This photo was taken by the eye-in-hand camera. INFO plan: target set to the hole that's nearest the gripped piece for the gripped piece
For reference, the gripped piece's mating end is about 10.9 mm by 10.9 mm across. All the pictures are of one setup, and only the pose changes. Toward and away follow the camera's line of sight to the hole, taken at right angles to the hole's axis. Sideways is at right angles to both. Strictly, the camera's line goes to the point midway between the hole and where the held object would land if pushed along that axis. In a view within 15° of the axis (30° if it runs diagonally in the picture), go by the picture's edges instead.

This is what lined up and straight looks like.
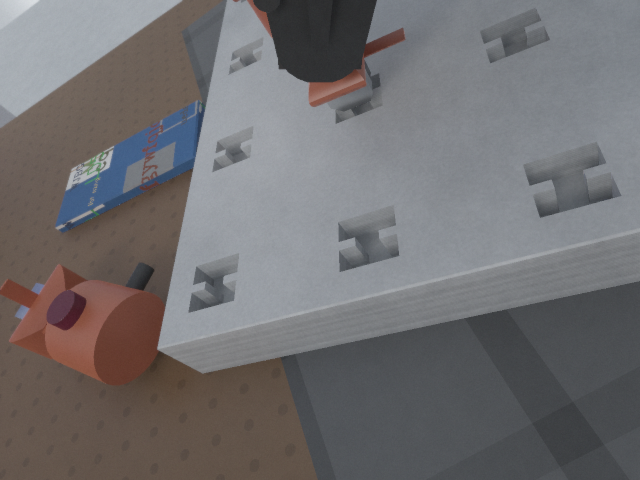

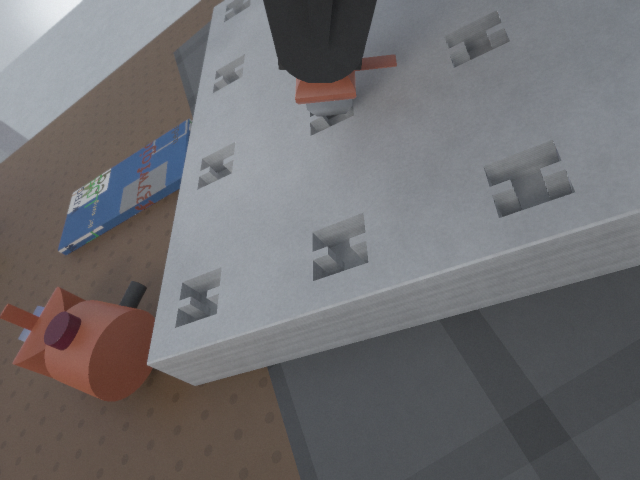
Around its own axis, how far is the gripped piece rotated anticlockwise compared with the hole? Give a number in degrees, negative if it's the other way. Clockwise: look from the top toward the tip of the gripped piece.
-2
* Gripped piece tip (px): (331, 106)
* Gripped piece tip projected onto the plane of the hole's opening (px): (334, 110)
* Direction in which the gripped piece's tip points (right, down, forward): [0.13, 0.60, 0.79]

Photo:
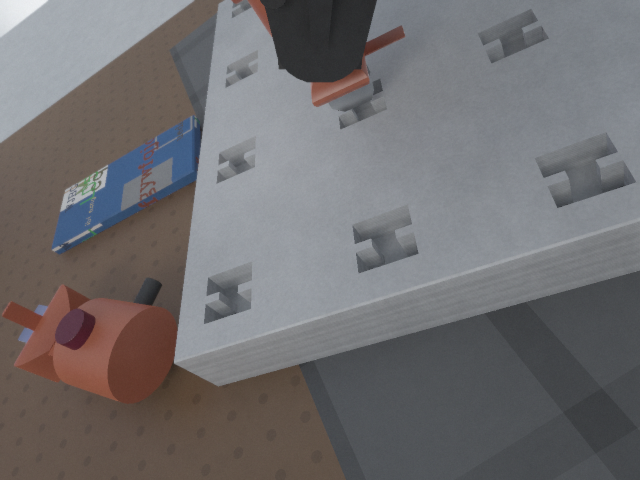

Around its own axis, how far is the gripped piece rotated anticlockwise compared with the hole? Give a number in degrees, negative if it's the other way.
0
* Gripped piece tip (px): (356, 96)
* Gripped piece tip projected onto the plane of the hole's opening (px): (360, 103)
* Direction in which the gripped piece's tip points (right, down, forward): [0.46, 0.52, 0.72]

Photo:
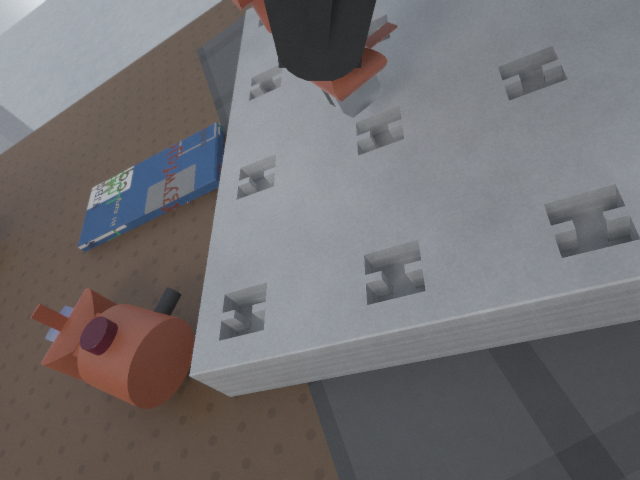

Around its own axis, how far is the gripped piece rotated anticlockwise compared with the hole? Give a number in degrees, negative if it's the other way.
31
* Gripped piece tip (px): (357, 104)
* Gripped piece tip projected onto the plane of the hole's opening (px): (373, 132)
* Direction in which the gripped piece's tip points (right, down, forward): [0.46, 0.60, 0.66]

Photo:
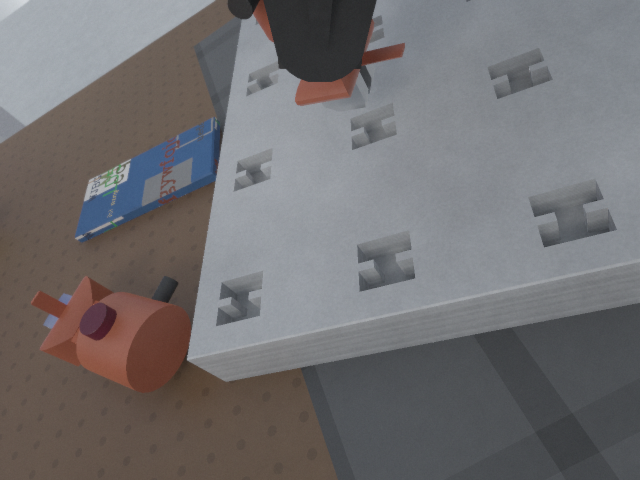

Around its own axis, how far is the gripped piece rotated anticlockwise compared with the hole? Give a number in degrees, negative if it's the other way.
-17
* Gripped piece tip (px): (355, 99)
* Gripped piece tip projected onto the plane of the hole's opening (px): (373, 131)
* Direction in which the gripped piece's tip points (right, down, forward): [0.44, 0.54, 0.72]

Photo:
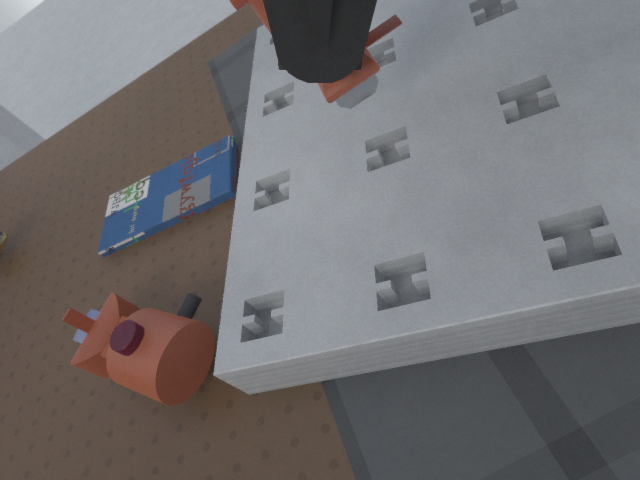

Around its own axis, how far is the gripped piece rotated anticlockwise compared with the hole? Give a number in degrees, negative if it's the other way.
17
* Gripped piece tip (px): (358, 93)
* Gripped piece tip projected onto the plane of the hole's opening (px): (388, 147)
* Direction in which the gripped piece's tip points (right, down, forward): [0.48, 0.49, 0.72]

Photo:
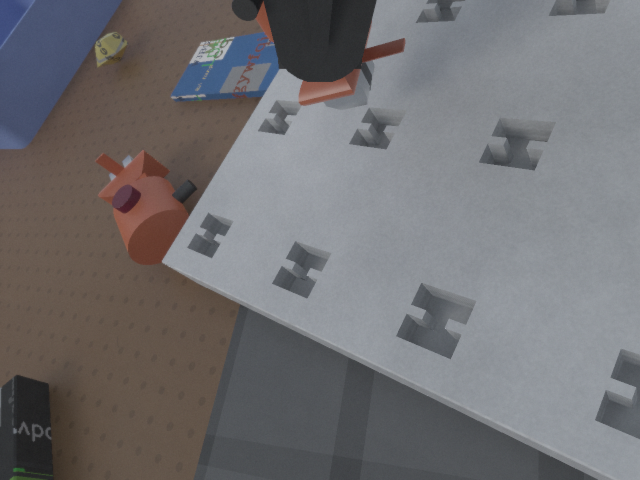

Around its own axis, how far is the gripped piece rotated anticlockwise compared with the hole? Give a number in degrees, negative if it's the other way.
20
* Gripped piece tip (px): (356, 96)
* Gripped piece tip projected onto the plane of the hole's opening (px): (376, 127)
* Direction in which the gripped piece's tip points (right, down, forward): [0.46, 0.52, 0.72]
